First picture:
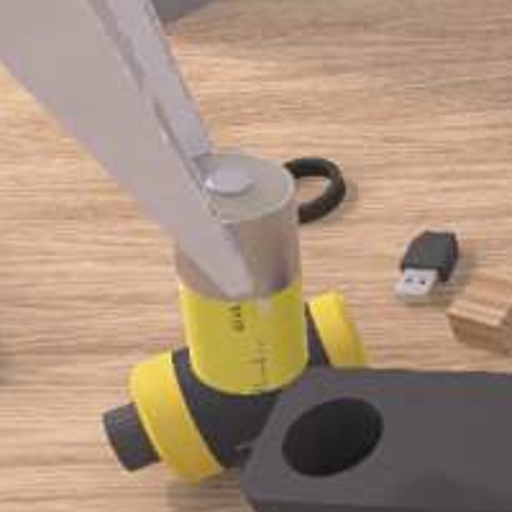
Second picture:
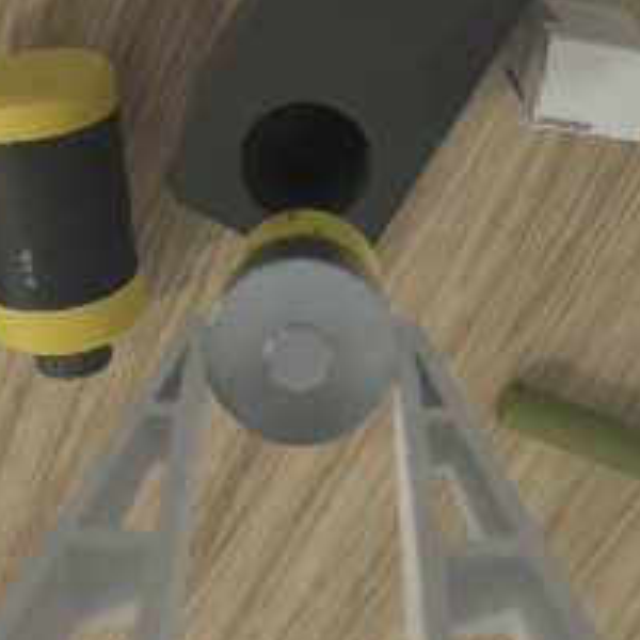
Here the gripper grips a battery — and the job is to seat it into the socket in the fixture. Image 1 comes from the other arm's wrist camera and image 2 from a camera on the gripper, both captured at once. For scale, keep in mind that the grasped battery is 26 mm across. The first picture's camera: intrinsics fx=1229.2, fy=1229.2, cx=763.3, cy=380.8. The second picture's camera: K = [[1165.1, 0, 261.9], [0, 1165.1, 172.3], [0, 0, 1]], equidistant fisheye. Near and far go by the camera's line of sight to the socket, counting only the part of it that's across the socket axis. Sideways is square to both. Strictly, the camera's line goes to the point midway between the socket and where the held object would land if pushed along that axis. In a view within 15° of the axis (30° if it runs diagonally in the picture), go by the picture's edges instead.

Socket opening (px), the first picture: (332, 436)
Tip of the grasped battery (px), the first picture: (250, 357)
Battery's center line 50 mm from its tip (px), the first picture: (230, 184)
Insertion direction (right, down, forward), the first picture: [0.08, 0.66, 0.75]
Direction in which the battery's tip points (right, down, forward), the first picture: [-0.19, 0.73, 0.66]
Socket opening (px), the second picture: (305, 164)
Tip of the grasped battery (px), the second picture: (305, 282)
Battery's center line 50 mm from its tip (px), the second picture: (300, 355)
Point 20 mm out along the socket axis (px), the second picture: (304, 205)
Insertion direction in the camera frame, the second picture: [0.04, -0.38, 0.92]
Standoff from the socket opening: 35 mm
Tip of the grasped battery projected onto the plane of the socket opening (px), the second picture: (307, 201)
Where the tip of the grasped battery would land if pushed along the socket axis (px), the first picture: (302, 447)
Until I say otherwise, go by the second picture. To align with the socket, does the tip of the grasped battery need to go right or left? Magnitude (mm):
0 mm
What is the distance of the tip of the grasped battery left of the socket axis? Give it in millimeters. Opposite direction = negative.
0
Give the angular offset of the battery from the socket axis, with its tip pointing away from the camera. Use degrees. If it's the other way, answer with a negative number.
17
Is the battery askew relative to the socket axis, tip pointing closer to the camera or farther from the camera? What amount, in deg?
Farther, 17°
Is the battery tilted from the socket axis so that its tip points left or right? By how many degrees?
Right, 1°
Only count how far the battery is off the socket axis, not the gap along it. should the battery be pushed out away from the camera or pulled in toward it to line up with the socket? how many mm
pulled in toward the camera, 8 mm
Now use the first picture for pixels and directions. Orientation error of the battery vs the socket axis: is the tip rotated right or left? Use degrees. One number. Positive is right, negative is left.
-16
